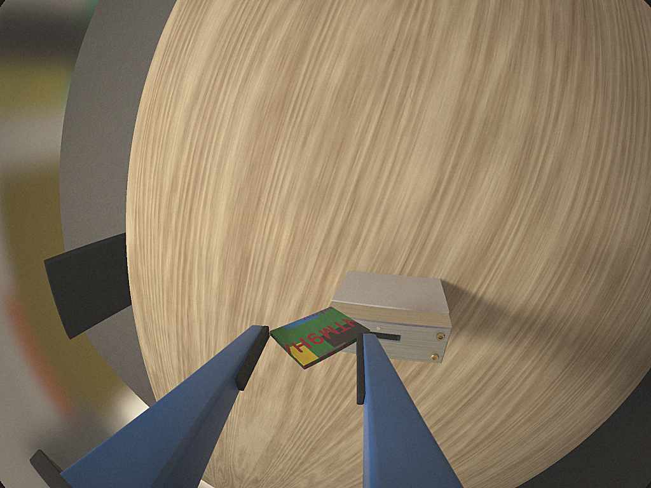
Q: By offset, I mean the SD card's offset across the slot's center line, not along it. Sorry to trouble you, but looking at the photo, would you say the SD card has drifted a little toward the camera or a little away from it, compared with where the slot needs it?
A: toward
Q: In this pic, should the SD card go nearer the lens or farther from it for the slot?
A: Farther
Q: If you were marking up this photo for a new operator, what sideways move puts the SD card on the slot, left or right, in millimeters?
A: Right, 15.4 mm
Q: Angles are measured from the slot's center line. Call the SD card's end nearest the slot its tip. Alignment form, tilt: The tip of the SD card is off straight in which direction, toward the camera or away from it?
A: The tip is off straight by 7° toward the camera.
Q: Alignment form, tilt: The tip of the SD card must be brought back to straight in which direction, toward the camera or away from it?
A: The tip must be brought back 7° away from the camera.
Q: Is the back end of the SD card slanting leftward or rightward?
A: It slants leftward.
